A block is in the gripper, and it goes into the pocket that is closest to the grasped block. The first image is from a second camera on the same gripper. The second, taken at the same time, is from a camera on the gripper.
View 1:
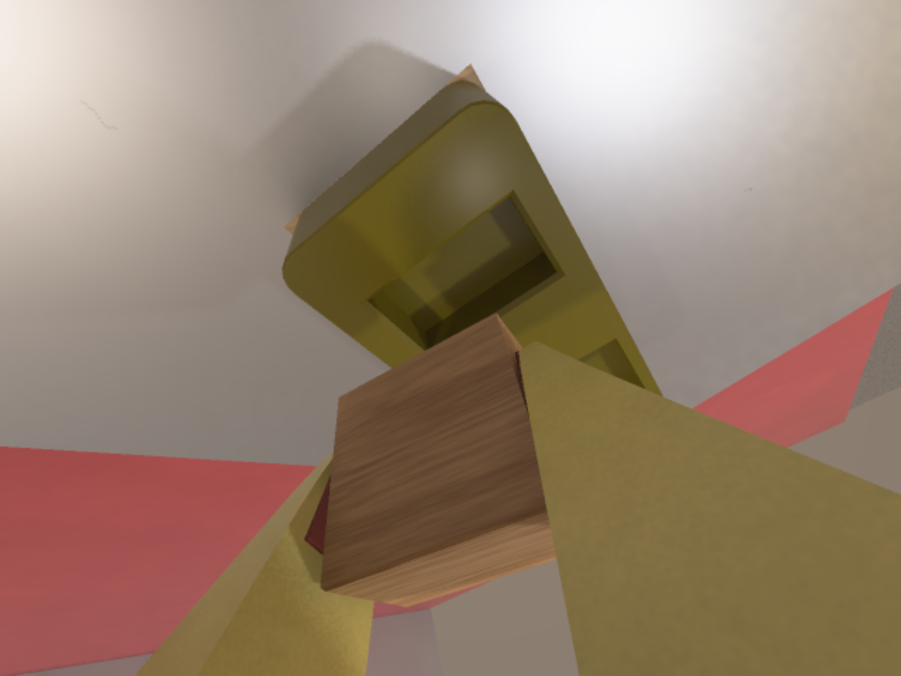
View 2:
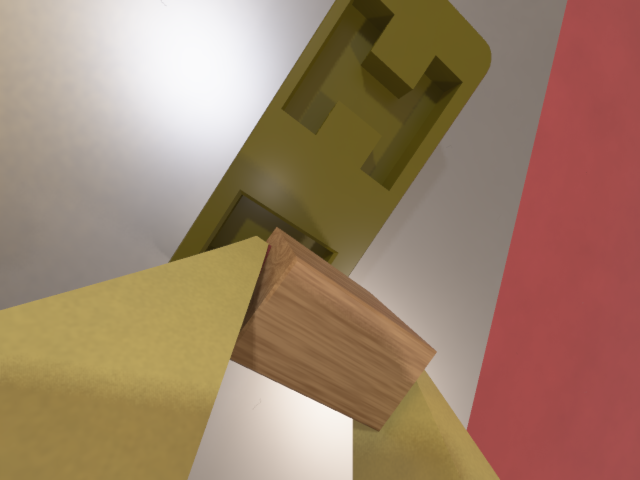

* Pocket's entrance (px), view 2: [272, 253]
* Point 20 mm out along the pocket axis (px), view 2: [272, 264]
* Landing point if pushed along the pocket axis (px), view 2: [298, 267]
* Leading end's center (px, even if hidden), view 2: [306, 288]
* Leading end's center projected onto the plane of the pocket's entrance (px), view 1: [429, 315]
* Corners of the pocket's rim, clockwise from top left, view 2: [241, 194], [334, 253], [299, 305], [203, 252]
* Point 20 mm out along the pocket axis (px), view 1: [477, 328]
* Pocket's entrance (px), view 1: [465, 289]
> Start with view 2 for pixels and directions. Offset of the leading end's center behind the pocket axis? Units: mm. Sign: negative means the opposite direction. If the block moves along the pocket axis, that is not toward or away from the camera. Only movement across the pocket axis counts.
+9.9
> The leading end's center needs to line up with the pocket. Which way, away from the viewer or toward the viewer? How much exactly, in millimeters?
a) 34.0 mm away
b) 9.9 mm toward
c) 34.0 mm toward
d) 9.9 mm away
b
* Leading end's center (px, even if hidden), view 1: [441, 381]
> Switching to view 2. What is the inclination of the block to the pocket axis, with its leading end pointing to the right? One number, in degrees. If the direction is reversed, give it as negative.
-4
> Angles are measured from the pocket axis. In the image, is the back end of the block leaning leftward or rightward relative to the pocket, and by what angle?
Rightward, 4°
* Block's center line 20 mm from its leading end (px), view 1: [449, 446]
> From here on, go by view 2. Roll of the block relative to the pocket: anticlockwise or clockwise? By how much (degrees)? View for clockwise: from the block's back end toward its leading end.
3° clockwise
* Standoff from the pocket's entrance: 30.0 mm
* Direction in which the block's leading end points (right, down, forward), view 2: [-0.26, -0.19, 0.95]
